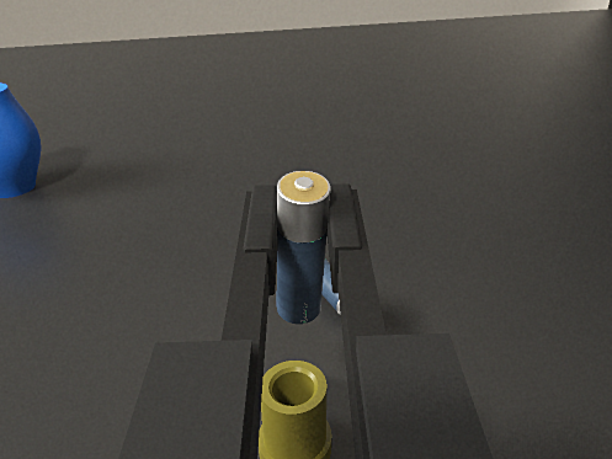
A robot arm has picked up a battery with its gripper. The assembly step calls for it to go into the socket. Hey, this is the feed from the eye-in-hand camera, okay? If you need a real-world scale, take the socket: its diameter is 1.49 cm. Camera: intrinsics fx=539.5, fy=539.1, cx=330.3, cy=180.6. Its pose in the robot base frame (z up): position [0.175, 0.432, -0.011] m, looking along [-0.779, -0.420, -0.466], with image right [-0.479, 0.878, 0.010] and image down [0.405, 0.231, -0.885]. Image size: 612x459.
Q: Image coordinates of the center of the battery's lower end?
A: (298, 306)

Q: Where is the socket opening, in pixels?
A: (293, 385)

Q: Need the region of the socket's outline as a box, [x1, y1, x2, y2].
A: [272, 369, 314, 403]

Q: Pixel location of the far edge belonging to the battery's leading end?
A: (298, 289)

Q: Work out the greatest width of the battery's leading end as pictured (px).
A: 44 px

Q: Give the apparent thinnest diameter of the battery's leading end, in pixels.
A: 35 px

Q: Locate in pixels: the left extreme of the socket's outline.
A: (272, 386)

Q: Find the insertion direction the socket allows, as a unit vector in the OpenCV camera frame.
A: [-0.01, 0.88, 0.47]

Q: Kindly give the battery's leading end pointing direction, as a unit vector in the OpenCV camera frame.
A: [-0.06, 0.79, 0.61]

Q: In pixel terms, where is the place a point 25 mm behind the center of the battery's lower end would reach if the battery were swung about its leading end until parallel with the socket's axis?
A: (297, 242)

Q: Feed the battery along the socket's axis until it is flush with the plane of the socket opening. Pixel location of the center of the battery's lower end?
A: (300, 381)

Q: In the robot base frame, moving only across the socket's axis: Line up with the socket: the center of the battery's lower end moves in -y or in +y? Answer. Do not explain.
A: -y

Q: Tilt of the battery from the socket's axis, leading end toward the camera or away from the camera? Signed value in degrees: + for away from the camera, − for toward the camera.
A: 10

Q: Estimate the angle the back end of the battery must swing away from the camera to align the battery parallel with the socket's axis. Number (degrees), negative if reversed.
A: 10

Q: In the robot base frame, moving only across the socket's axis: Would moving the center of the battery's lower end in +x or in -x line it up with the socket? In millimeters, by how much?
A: +x, 2.7 mm

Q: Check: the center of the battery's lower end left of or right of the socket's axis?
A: Right

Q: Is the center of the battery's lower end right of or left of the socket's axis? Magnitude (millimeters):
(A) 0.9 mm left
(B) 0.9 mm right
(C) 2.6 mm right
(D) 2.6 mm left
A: C

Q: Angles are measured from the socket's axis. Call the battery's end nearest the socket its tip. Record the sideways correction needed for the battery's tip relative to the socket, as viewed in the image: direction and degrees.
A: Right, 2°

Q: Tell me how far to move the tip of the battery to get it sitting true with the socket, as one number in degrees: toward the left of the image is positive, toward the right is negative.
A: -2°

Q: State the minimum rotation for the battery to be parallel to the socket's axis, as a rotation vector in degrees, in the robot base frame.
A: [7, -7, 0]

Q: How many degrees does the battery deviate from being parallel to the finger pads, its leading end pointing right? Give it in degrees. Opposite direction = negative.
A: -3

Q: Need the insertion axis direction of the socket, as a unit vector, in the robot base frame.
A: [0.00, 0.00, -1.00]

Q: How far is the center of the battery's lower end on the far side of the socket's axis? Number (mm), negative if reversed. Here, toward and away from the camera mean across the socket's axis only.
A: 1.5

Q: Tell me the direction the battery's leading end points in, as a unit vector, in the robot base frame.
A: [-0.13, -0.13, -0.98]

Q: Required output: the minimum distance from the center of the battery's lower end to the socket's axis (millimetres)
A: 3.0 mm
